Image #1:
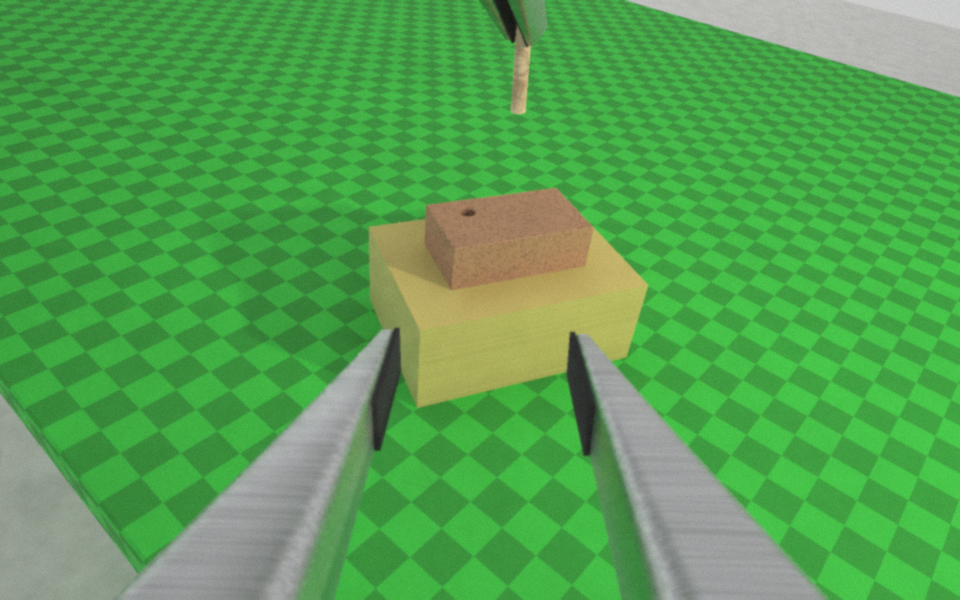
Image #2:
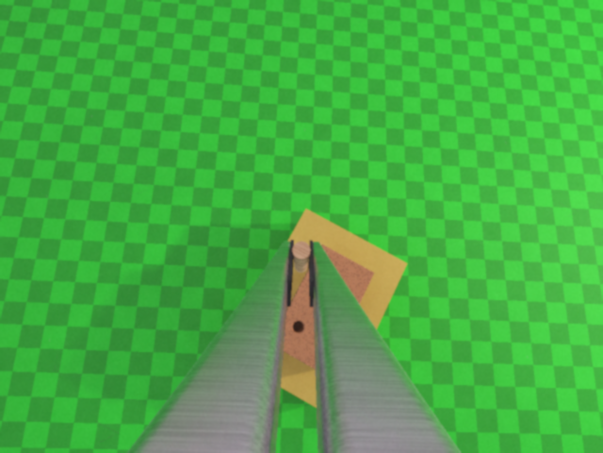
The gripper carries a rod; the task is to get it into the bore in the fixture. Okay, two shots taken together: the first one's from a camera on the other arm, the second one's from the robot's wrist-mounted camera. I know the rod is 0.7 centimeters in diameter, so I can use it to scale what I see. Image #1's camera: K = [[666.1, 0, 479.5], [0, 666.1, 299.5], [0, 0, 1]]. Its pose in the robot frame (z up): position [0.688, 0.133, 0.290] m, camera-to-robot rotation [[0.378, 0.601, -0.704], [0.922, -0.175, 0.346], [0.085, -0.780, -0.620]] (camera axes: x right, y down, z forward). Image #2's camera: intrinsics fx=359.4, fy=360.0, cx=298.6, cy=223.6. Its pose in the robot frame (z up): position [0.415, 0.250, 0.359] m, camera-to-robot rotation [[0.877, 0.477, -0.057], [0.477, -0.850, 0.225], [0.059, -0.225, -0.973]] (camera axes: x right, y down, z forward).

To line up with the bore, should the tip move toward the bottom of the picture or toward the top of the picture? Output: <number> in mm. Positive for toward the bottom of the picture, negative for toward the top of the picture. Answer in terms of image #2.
34
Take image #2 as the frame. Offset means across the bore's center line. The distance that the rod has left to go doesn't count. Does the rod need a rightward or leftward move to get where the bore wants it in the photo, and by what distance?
Rightward, 1 mm
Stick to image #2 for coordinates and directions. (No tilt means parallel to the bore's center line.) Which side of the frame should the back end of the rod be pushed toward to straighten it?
Right
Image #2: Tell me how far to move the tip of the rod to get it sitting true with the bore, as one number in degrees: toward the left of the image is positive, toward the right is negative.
4°
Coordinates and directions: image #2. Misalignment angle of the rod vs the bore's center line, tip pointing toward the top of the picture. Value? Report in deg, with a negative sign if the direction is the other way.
0
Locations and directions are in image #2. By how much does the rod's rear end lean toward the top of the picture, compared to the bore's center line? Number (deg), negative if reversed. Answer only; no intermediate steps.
0
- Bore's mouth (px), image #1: (467,211)
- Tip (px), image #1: (517,111)
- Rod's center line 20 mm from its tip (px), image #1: (521,69)
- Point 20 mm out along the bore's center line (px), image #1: (470,174)
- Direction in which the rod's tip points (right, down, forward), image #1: [-0.04, 0.81, 0.59]
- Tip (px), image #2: (301,266)
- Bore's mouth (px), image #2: (298,326)
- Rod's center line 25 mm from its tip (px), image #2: (301,260)
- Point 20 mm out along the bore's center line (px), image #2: (300,328)
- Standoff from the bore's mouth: 41 mm
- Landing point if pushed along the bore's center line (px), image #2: (297,273)
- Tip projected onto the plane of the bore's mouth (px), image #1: (508,187)
